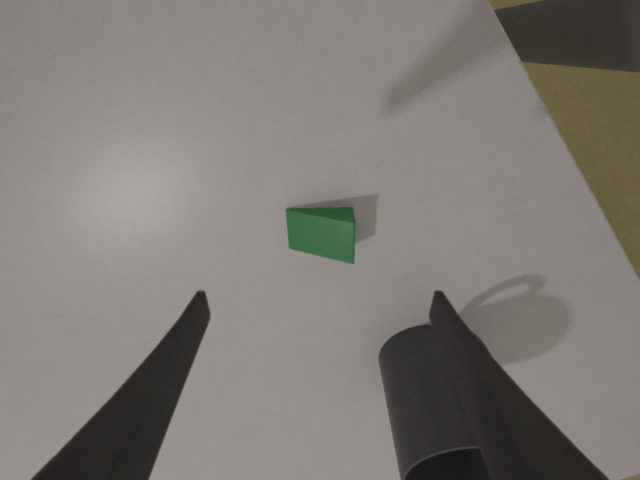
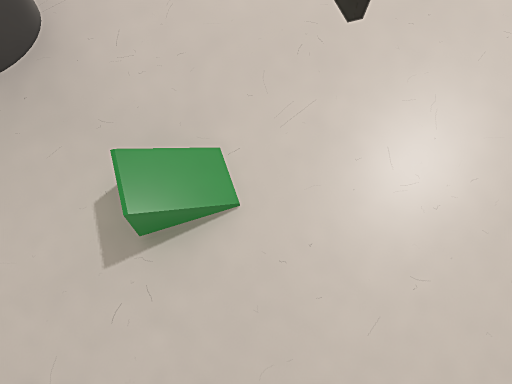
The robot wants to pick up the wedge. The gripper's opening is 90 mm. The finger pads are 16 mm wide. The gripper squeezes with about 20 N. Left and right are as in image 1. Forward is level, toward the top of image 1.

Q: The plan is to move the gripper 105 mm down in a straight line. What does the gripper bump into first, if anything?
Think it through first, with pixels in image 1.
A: Path of the gripper's tip: (319, 302) to (319, 196)
Height above the table: 123 mm to 18 mm
Nothing is in the way.
Answer: Nothing
